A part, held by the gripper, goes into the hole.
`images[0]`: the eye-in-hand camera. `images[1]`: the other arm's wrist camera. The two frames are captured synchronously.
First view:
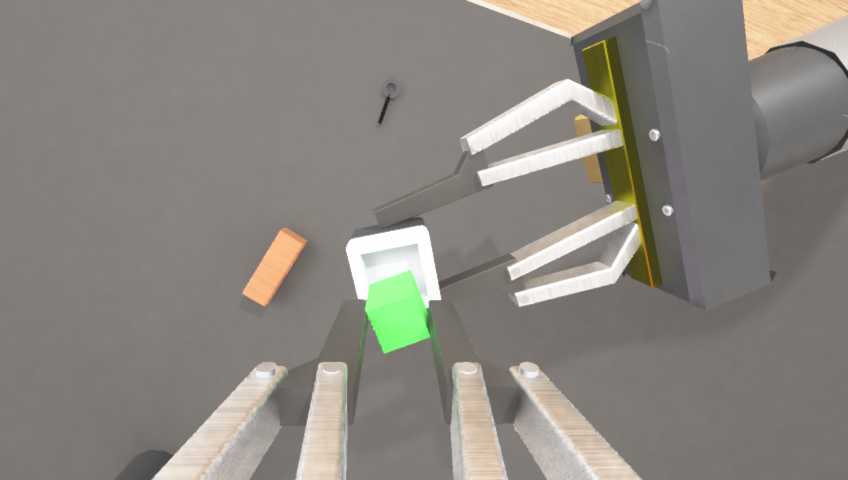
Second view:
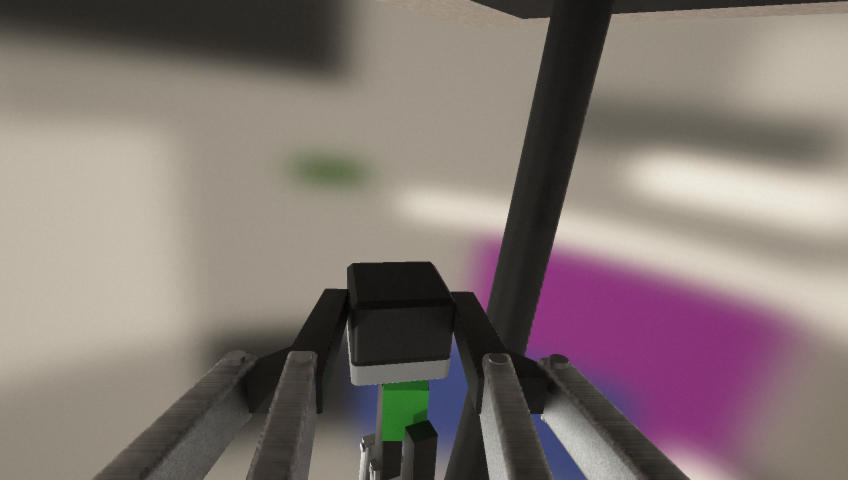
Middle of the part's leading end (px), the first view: [398, 295]
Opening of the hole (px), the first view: [394, 275]
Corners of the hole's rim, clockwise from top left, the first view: [360, 254], [417, 242], [428, 296], [372, 307]
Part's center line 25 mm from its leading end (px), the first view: [398, 323]
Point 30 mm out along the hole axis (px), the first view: [395, 303]
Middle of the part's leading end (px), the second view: [405, 374]
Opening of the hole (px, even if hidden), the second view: [394, 353]
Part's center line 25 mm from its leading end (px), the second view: [403, 423]
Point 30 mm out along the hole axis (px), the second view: [391, 414]
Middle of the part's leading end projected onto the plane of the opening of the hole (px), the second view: [407, 352]
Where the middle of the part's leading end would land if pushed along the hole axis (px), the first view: [397, 286]

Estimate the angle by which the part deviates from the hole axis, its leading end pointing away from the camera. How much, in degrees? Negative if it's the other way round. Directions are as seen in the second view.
0

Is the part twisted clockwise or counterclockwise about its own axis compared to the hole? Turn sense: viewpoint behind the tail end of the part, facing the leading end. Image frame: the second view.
Counterclockwise

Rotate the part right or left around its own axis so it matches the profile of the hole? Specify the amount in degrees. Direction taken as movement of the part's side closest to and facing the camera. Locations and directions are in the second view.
Right, 9 degrees

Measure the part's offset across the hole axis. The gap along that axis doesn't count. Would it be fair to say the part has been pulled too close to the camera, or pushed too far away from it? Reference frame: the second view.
pushed

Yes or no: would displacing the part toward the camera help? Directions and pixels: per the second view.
Yes

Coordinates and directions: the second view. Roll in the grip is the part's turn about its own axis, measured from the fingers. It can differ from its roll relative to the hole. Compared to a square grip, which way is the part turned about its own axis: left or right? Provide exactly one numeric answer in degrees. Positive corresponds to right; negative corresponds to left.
-22

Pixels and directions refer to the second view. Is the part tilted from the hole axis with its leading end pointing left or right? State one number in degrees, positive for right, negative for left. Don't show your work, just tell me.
-1
